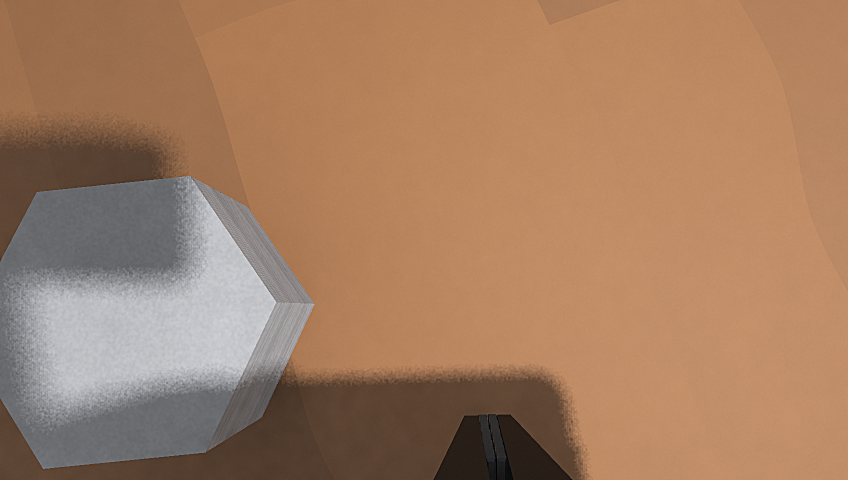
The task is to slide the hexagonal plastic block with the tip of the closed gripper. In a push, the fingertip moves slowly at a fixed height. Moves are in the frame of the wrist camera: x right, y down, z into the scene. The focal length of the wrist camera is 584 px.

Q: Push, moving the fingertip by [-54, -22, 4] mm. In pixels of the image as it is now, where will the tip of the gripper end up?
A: [240, 343]

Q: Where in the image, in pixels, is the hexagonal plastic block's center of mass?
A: [161, 317]

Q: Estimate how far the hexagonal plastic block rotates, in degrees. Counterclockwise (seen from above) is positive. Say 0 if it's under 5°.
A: 0
